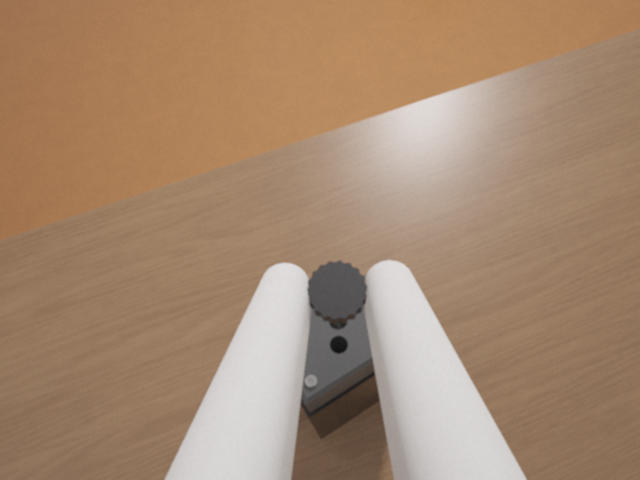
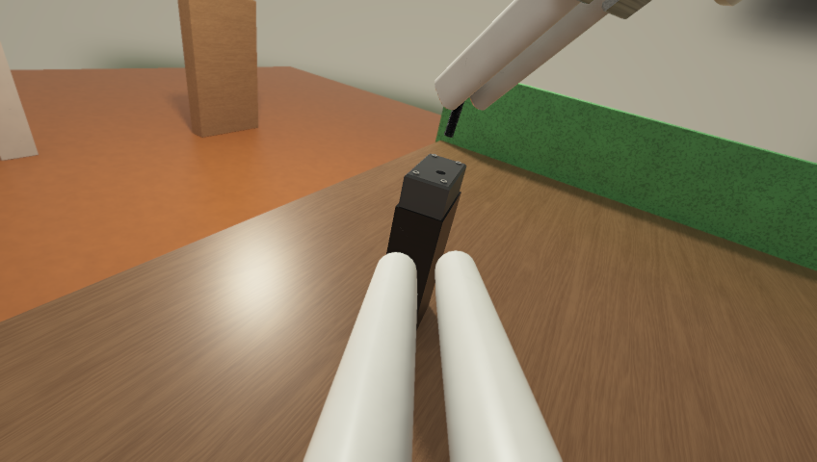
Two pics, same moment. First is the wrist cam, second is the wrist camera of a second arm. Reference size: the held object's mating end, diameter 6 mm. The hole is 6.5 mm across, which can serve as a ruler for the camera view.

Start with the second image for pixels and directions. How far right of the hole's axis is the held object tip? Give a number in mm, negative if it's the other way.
-1.0
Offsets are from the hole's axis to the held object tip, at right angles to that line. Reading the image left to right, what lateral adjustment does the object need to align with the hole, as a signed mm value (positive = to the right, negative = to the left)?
+1.0 mm
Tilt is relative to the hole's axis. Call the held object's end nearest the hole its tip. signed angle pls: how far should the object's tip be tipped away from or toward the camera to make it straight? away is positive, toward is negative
-3.5°
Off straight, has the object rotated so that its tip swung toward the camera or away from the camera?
Away from the camera
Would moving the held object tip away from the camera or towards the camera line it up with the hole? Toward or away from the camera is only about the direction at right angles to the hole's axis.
towards
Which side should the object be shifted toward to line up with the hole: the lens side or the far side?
the lens side
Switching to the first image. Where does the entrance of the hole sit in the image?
[338, 344]
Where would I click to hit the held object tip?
[338, 320]
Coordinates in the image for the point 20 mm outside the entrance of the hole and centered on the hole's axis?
[338, 327]
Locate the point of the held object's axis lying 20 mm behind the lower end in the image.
[337, 303]
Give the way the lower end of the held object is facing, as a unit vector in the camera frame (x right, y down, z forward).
[0.05, 0.39, 0.92]
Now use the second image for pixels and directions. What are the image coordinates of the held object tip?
[448, 135]
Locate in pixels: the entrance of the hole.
[440, 172]
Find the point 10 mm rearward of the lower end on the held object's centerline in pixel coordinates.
[453, 119]
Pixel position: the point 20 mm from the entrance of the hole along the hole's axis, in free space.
[448, 142]
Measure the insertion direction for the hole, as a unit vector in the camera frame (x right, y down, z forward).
[-0.19, 0.84, 0.50]
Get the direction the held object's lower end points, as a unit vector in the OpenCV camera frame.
[-0.25, 0.79, 0.56]
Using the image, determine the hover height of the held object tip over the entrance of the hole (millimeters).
23.7
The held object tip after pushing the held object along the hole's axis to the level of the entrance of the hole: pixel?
[439, 171]
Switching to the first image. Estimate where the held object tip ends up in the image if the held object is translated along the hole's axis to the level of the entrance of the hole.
[338, 341]
